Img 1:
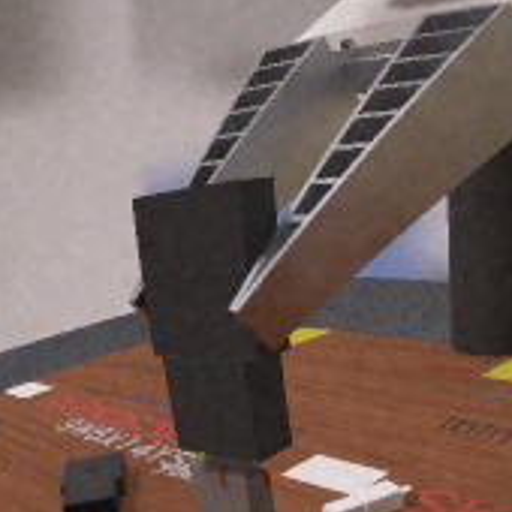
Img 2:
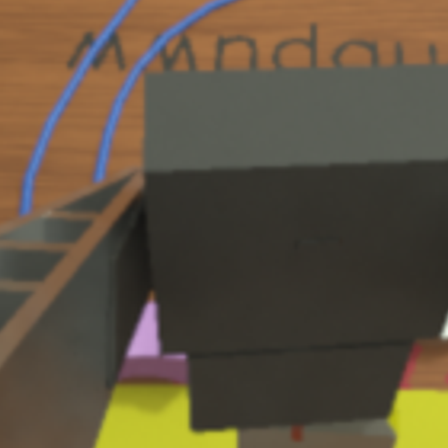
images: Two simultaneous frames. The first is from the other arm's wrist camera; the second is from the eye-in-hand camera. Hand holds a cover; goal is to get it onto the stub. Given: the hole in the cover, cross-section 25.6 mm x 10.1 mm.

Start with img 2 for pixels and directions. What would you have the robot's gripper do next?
Twist the cover 8.1° clockwise, as seen from its top. Shift the cover 5 mm right. Then push it straight on.
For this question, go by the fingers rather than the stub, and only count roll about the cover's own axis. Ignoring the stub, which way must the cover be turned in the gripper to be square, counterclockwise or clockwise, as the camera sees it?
It must be turned clockwise in the gripper.
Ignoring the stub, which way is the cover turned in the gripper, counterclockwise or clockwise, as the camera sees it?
It's turned counterclockwise in the gripper.
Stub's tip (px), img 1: (226, 459)
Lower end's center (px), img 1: (234, 446)
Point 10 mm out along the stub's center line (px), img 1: (220, 423)
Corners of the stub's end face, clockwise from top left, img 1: (197, 454), (209, 449), (257, 464), (244, 470)
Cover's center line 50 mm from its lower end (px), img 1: (205, 246)
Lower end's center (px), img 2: (288, 381)
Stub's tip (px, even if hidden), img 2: (319, 399)
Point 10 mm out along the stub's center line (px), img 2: (322, 370)
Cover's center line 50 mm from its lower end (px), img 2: (313, 192)
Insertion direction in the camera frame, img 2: [-0.06, 0.67, 0.74]
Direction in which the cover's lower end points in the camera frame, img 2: [-0.09, 0.66, 0.74]
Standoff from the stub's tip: 5 mm
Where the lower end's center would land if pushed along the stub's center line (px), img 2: (287, 394)
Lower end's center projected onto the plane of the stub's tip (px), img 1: (236, 463)
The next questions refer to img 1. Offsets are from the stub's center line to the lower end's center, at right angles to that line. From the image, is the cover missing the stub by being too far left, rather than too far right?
No
